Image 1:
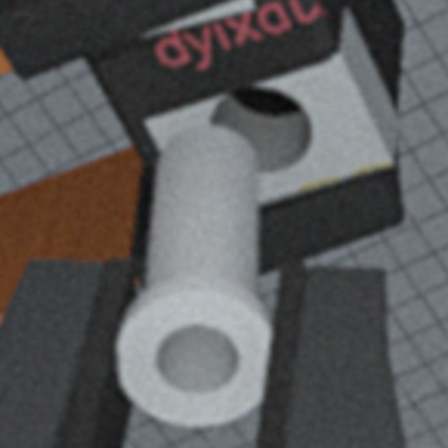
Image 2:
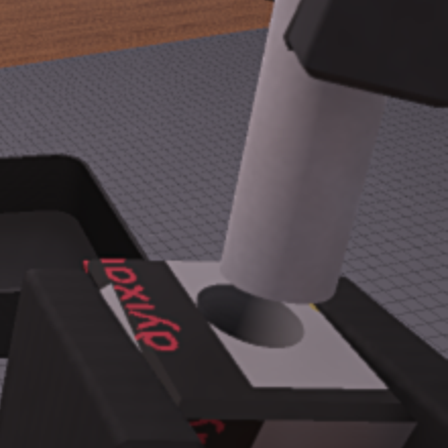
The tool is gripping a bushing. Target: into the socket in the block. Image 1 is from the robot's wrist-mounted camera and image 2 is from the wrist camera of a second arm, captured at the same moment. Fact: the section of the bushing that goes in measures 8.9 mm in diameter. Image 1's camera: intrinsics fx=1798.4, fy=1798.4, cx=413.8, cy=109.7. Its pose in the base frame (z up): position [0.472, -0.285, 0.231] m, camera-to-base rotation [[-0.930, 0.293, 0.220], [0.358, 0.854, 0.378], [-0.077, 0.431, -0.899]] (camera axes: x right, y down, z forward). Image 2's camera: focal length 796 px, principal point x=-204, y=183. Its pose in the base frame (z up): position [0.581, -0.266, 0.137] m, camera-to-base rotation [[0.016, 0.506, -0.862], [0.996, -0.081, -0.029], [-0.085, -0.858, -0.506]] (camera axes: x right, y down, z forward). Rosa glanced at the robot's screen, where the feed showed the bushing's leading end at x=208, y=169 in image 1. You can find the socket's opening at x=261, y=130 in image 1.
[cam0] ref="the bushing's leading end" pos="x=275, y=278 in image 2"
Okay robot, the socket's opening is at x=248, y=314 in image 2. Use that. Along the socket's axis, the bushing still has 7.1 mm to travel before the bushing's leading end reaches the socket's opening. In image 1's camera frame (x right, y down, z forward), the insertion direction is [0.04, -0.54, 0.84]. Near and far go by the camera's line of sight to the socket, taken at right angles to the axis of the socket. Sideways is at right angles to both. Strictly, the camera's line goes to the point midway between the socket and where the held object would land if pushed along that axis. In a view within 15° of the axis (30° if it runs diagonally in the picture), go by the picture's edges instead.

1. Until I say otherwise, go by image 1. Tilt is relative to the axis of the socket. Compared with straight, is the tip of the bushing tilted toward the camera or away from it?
The tip is tilted 7.6° away from the camera.

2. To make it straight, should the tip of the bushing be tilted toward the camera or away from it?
The tip should be tilted 7.6° toward the camera.

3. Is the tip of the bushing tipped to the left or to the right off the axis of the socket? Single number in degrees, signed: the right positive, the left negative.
-4.8

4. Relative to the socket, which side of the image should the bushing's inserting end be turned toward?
Right
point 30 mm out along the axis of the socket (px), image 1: x=219, y=340
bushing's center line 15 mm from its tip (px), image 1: x=203, y=256
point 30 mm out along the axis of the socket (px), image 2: x=376, y=16
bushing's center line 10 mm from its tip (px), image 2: x=300, y=173
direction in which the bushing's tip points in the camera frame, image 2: [0.02, 0.92, 0.38]
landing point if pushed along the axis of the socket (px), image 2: x=249, y=338
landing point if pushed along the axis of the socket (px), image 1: x=218, y=126

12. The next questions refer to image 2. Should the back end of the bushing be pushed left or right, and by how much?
Right, 7.9°
